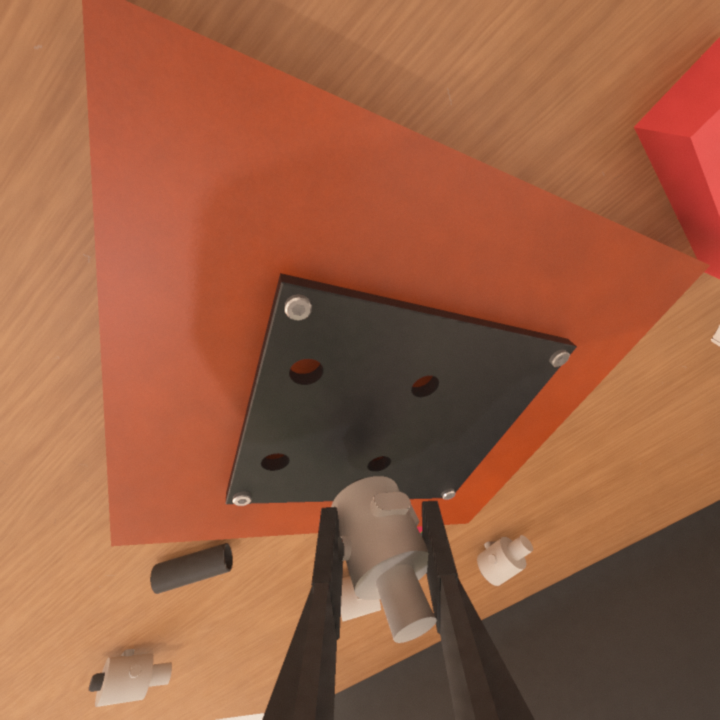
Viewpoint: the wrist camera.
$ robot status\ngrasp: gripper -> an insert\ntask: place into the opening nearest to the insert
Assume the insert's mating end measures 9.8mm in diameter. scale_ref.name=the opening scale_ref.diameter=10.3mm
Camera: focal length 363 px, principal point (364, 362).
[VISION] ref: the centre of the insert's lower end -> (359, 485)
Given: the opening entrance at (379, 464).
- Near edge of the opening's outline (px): (377, 457)
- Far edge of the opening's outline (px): (380, 470)
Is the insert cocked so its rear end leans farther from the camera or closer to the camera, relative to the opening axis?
Closer
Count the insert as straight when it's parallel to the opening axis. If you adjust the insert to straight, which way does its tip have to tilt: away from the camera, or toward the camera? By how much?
Toward the camera, 4 degrees
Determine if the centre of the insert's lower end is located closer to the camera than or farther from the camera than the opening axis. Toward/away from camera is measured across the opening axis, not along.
Closer
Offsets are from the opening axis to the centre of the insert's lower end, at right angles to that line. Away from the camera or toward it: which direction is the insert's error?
Toward the camera.
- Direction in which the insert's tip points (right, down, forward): [-0.32, -0.54, 0.77]
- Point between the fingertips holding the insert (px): (381, 530)
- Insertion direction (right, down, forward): [-0.24, -0.62, 0.74]
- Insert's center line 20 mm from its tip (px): (377, 533)
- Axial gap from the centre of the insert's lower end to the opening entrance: 9.6 mm
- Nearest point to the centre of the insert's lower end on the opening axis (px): (385, 484)
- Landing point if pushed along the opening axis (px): (353, 464)
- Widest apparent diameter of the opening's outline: 25 px
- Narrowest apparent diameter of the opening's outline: 14 px
